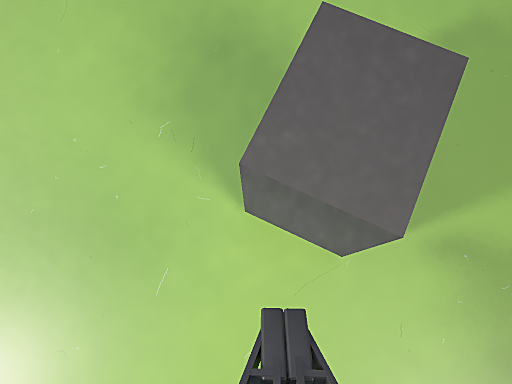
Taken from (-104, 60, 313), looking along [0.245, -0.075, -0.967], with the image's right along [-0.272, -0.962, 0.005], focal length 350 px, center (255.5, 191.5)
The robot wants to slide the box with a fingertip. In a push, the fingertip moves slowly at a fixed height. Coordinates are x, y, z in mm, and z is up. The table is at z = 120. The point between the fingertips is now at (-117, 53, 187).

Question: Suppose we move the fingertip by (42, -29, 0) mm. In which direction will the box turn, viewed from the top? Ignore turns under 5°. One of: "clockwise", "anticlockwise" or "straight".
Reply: straight

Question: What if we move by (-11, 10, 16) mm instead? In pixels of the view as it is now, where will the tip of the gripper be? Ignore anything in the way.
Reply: (265, 370)
